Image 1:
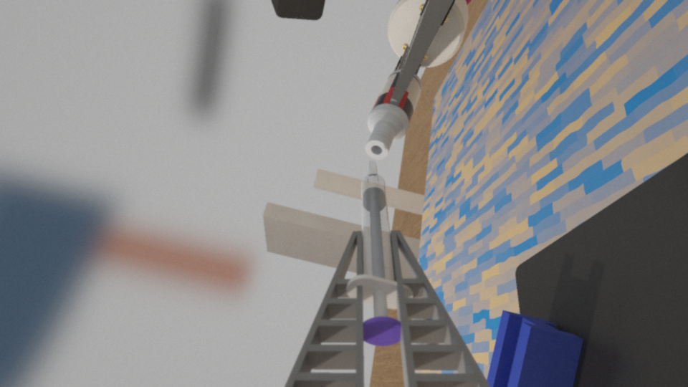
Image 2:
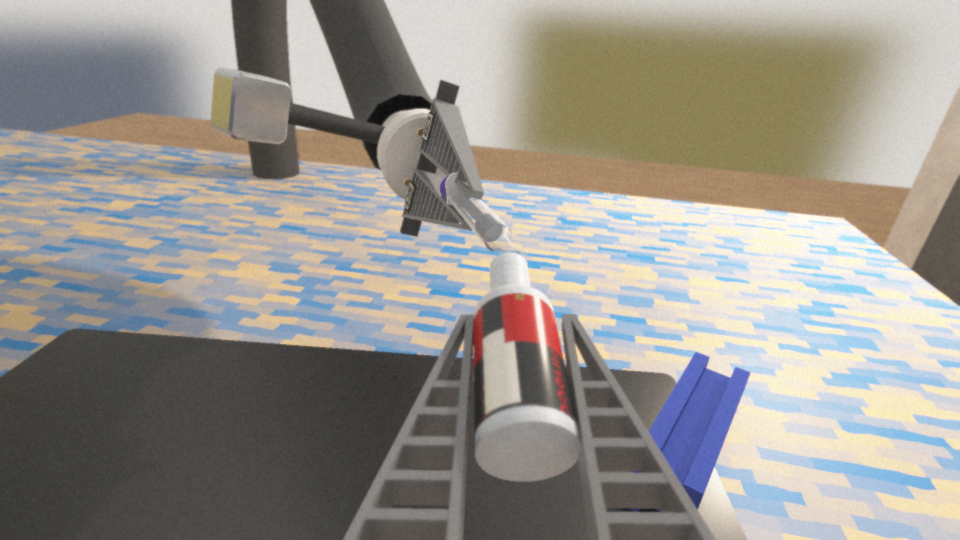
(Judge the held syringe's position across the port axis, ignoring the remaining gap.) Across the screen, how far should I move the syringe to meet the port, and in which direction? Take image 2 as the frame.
2.6 mm to the left
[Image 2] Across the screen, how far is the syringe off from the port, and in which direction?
2.6 mm to the right
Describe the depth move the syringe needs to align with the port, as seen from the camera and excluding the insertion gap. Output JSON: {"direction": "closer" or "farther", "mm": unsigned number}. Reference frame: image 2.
{"direction": "closer", "mm": 1.1}
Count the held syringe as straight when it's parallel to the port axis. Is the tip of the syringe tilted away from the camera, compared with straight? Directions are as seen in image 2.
No
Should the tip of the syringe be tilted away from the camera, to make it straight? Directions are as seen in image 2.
Yes
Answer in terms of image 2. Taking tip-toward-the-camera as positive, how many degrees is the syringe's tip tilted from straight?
11 degrees
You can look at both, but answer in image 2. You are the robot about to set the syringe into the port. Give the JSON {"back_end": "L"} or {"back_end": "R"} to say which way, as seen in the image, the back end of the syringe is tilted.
{"back_end": "L"}
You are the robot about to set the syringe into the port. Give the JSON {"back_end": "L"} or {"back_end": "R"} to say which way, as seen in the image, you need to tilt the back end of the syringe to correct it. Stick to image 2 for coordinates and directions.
{"back_end": "R"}
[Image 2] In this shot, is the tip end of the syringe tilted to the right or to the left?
It's tilted to the right.
